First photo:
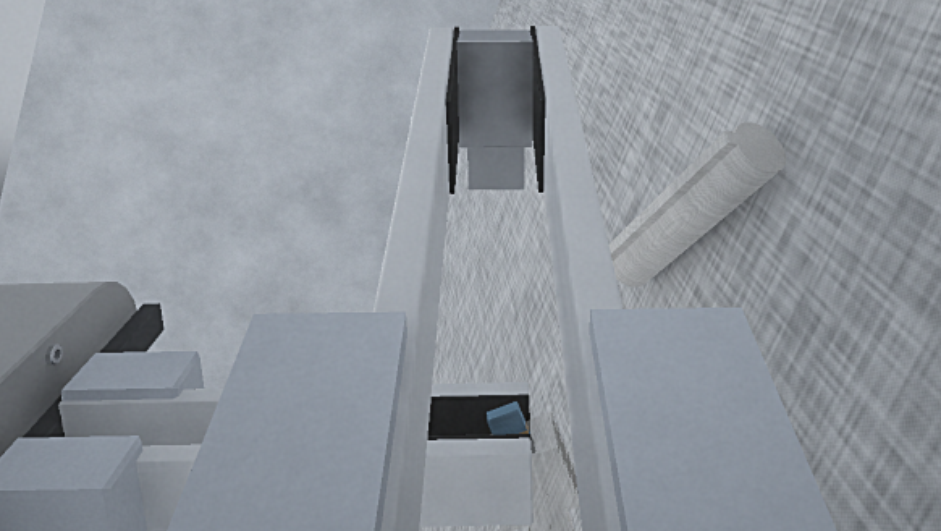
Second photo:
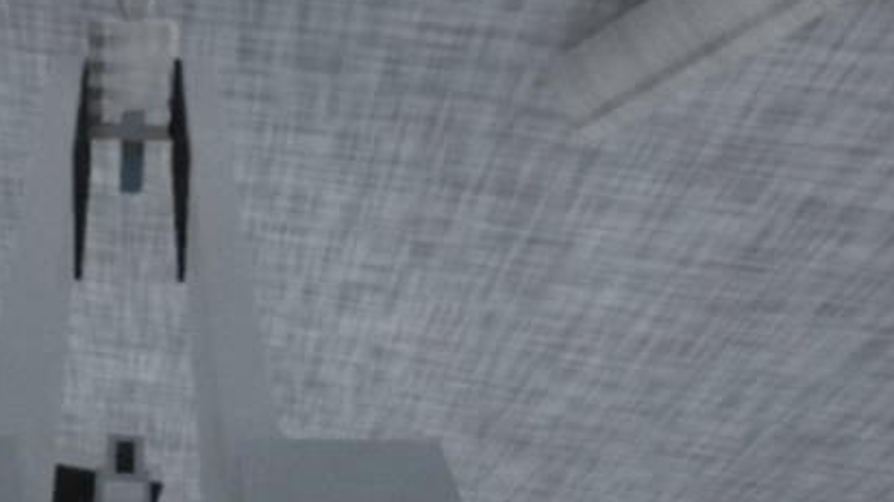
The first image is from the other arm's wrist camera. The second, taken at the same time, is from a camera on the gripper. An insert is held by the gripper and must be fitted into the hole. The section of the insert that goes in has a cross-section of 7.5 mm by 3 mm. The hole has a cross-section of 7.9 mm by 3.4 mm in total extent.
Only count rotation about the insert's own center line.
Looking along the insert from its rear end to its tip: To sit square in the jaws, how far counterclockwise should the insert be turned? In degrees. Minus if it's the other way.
5.1
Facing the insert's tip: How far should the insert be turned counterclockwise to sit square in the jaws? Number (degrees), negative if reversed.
-5.1
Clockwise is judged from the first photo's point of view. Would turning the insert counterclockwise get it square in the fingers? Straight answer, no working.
no
